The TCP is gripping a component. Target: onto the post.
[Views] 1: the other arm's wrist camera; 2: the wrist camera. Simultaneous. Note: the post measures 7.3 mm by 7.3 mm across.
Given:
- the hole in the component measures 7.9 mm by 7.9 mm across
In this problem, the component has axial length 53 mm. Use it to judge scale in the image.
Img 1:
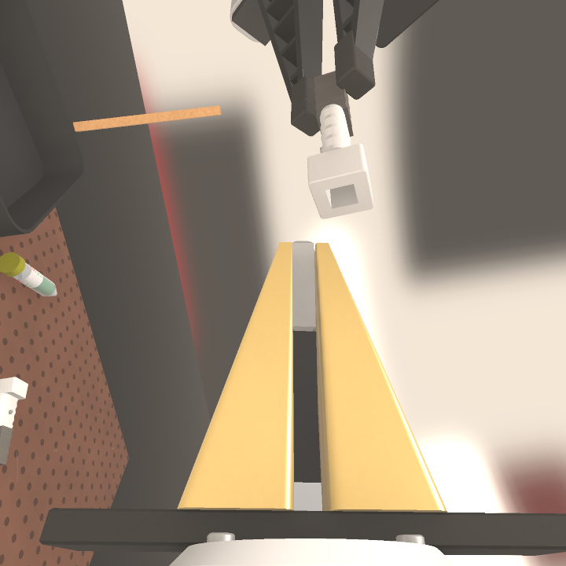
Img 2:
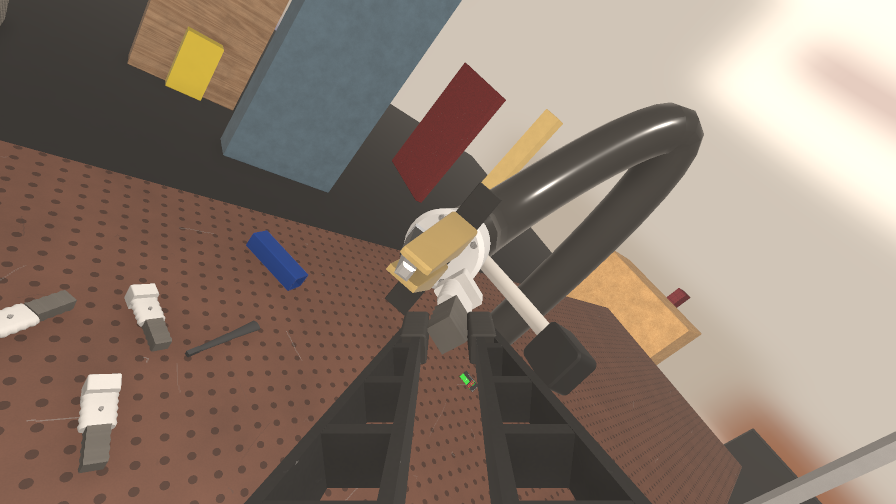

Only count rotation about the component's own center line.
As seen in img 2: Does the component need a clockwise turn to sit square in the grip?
Yes
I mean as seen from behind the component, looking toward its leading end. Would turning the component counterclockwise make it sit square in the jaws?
No
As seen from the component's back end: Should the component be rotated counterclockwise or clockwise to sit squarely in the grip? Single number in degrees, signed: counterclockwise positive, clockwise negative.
-32
